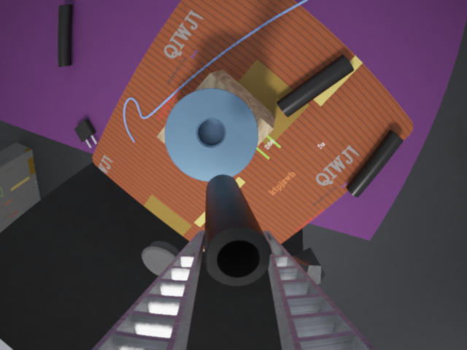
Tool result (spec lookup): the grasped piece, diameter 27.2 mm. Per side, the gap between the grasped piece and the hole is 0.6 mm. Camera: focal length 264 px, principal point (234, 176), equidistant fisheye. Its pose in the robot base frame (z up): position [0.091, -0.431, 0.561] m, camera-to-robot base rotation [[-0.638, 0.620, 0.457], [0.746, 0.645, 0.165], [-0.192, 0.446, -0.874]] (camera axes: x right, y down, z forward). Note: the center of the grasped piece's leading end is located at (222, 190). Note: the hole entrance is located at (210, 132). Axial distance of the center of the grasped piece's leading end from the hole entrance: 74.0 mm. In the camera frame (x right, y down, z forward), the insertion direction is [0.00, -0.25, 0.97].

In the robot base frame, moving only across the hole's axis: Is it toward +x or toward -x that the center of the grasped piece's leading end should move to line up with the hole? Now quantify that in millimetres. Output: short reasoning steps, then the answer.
Move to the right ≈ -15.3 mm, along [-0.64, 0.75, -0.19]
Move toward the bottom of the picture ≈ -40.6 mm, along [0.71, 0.67, 0.22]
x: -15.3 × -0.64 + -40.6 × 0.71 = -19.0 mm
=> -x, 19.0 mm
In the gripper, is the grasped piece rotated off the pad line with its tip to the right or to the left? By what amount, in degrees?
left, 5°
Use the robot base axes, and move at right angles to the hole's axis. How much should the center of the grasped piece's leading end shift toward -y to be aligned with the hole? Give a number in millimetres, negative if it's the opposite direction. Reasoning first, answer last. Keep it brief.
Move to the right ≈ -15.3 mm, along [-0.64, 0.75, -0.19]
Move toward the bottom of the picture ≈ -40.6 mm, along [0.71, 0.67, 0.22]
y: -15.3 × 0.75 + -40.6 × 0.67 = -38.7 mm
=> 38.7
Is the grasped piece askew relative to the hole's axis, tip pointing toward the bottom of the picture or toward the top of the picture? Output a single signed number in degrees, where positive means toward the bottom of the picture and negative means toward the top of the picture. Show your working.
Tip at (222, 190)
50 mm back along its center line: (226, 209)
If it were straight, that would be at (219, 214)
The difference has a component of 4.8 px toward the top of the picture
At about 1.47 px/mm, that's 4.8 / 1.47 = 3.3 mm
Its rear end leans asin(3.3 / 50) = 4° that way, so its tip points toward the bottom of the picture
=> 4
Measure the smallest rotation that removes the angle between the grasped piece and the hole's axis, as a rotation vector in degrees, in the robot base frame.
[2, 6, 0]
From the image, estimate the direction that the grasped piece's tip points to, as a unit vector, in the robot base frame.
[0.39, -0.03, -0.92]
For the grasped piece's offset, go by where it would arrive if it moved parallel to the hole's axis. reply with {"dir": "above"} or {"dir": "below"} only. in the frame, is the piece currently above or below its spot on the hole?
{"dir": "below"}
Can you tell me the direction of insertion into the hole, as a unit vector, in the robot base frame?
[0.29, 0.00, -0.96]
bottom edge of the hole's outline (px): (211, 146)
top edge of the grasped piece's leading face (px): (222, 174)
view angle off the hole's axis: 7°
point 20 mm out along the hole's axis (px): (209, 134)
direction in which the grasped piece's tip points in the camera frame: [-0.10, -0.18, 0.98]
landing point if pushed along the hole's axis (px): (225, 170)
